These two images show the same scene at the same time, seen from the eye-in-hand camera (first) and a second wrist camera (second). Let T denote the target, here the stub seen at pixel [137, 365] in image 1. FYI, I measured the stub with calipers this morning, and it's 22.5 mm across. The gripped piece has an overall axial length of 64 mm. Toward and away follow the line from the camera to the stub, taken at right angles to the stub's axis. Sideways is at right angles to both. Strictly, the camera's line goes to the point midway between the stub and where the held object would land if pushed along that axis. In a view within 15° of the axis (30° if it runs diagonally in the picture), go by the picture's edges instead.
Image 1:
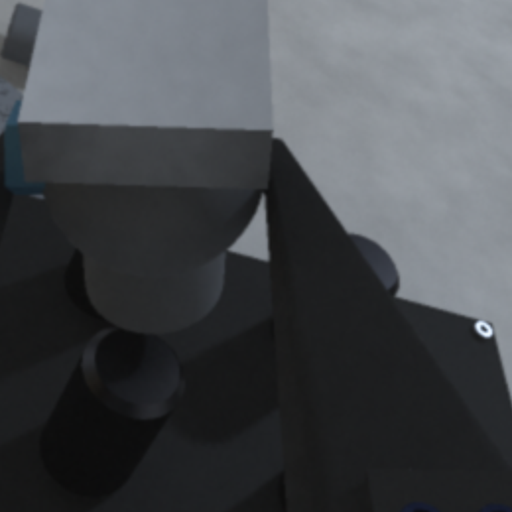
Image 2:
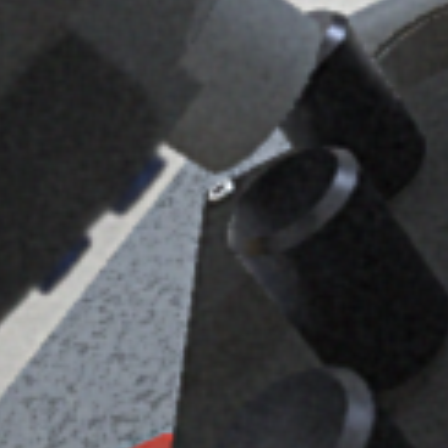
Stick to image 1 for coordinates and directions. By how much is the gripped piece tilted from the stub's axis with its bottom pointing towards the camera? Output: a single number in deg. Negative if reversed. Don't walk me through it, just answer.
-9

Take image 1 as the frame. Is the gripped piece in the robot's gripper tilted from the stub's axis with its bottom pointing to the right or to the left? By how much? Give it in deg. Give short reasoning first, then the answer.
Bottom at (154, 278)
50 mm back along its center line: (153, 102)
If it were straight, that would be at (246, 111)
The difference has a component of 83.8 px to the left
At about 5.46 px/mm, that's 83.8 / 5.46 = 15.3 mm
Its rear end leans asin(15.3 / 50) = 18° that way, so its bottom points to the right
Final answer: Right, 18 degrees

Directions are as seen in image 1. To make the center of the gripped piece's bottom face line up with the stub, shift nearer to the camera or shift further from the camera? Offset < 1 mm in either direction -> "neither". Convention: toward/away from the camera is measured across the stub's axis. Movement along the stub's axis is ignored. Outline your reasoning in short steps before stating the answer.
Image 1: bottom at (154, 278), stub at (137, 365)
Image 2: bottom at (262, 94), stub at (285, 191)
Let g be the gap along the axis, d the offset away from image 1's camera, and s the offset to the right in image 1
s ≈ -5.9 mm
In image 1 it looks 17.4 mm out along the axis: 0.64 g + 0.77 d + 0.02 s = 17.4
In image 2 it looks 14.7 mm out along the axis: 0.87 g + 0.37 d - 0.32 s = 14.7
Solving: g = 7.8 mm, d = 16.3 mm
Final answer: Nearer
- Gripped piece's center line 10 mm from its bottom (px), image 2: (212, 61)
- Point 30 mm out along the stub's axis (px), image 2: (175, 42)
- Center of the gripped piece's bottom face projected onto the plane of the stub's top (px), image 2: (287, 129)
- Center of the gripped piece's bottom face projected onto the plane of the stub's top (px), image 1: (142, 300)

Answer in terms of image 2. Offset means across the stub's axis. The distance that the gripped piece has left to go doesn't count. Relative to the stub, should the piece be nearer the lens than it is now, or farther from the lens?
Nearer

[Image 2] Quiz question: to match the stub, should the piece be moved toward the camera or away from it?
Toward it
